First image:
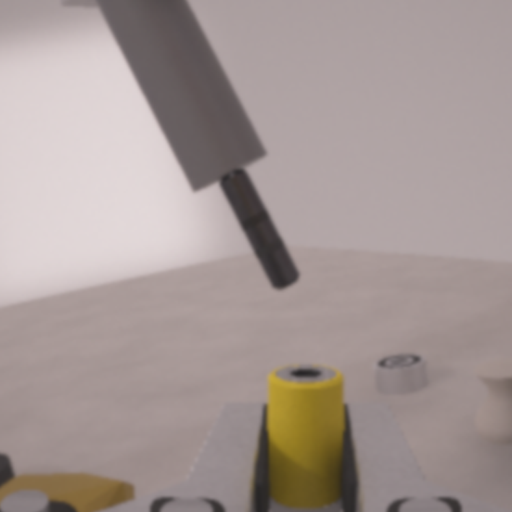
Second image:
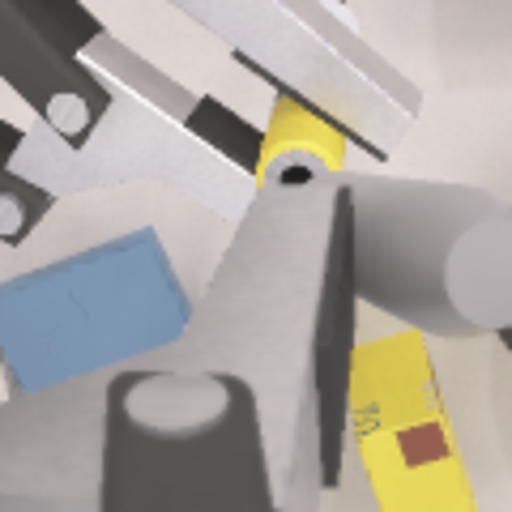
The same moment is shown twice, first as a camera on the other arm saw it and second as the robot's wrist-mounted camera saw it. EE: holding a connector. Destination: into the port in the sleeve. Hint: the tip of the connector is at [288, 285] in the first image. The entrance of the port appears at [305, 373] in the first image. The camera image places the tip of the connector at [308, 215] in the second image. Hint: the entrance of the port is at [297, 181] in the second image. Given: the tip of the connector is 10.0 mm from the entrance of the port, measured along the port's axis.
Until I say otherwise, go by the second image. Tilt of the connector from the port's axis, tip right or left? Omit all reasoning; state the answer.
Left

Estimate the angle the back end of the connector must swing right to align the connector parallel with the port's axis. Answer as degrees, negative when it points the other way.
-11

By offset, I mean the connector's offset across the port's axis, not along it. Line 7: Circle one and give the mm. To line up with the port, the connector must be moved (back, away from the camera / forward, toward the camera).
Back, away from the camera, 1.4 mm

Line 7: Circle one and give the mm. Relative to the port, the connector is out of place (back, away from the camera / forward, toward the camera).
Forward, toward the camera, 1.4 mm

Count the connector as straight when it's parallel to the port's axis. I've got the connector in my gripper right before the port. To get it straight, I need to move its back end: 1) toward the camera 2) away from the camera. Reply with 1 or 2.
2

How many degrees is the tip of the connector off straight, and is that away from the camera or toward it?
25°, away from the camera

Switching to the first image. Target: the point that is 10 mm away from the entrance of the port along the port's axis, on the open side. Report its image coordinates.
[305, 286]

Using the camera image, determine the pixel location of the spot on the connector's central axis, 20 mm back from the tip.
[205, 125]

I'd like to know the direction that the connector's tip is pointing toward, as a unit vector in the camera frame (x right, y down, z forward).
[0.45, 0.87, 0.18]

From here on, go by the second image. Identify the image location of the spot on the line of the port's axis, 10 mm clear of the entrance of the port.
[289, 225]

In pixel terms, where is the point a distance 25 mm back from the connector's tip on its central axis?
[371, 235]

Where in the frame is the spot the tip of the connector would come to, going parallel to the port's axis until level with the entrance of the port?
[315, 172]

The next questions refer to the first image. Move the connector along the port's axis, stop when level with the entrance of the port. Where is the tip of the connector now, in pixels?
[289, 371]
